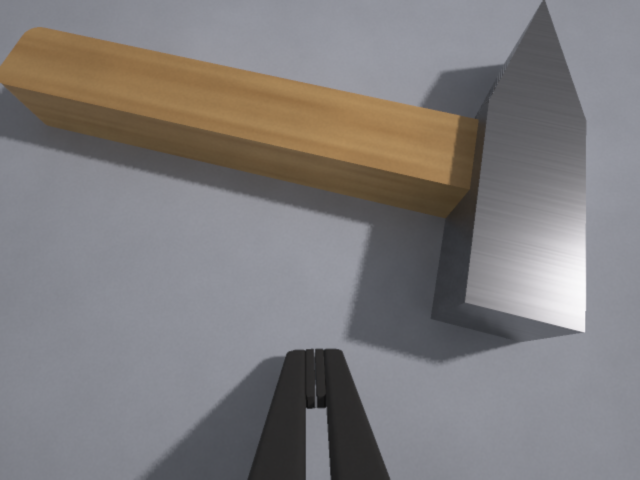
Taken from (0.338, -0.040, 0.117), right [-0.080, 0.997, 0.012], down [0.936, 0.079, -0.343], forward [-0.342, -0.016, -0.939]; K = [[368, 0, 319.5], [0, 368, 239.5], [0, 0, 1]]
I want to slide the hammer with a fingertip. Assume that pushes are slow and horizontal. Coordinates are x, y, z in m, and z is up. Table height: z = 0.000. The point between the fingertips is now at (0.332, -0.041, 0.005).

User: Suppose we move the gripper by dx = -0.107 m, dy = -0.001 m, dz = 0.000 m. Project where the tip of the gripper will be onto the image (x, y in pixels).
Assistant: (335, 66)

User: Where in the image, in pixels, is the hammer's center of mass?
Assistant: (483, 179)

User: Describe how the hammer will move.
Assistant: It slides, and turns clockwise by about 40° (seen from above).

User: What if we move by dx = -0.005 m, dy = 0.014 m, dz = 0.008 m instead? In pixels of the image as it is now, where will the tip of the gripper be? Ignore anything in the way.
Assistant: (368, 336)

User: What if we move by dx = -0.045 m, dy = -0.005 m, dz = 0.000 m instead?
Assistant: (312, 211)
